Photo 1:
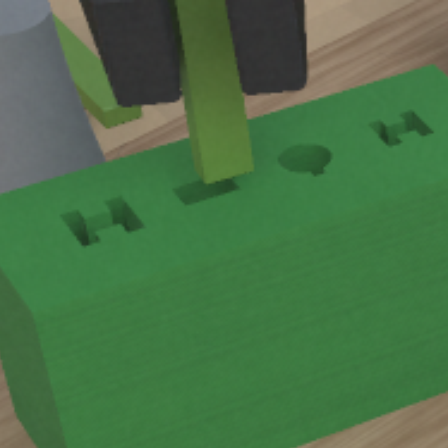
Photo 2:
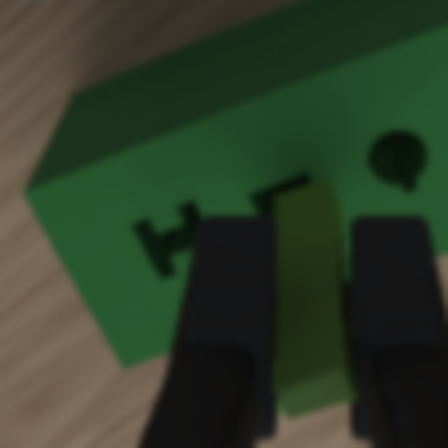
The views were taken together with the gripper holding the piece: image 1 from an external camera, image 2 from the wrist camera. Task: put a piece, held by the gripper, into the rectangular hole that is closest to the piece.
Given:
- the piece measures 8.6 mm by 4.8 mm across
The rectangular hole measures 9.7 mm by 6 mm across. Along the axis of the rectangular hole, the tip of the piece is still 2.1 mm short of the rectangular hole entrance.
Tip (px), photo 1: [224, 172]
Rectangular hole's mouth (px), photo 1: [205, 188]
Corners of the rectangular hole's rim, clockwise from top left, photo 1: [171, 189], [225, 172], [240, 188], [185, 206]
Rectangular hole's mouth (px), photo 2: [285, 199]
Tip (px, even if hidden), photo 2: [308, 198]
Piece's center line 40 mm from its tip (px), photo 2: [315, 353]
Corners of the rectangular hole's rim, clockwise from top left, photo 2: [247, 194], [307, 171], [322, 205], [263, 227]
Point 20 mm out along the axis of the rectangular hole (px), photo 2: [283, 263]
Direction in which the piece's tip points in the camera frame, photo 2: [-0.02, -0.51, 0.86]
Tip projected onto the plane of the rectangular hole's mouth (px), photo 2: [308, 192]
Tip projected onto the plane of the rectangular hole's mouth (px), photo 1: [226, 183]
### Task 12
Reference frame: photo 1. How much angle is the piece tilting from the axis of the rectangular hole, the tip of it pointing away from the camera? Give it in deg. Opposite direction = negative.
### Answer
+2
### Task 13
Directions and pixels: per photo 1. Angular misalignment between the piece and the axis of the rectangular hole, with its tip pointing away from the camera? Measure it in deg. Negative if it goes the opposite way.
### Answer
+2
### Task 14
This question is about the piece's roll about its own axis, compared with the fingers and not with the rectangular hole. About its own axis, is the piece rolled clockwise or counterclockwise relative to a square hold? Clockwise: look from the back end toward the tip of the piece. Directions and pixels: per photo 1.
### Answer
Counterclockwise
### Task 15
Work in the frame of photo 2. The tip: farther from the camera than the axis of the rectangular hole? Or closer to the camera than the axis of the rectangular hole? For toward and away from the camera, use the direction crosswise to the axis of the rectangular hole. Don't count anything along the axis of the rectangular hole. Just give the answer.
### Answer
Closer
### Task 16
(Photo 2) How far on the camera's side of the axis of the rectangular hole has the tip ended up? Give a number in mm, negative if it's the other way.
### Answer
+1
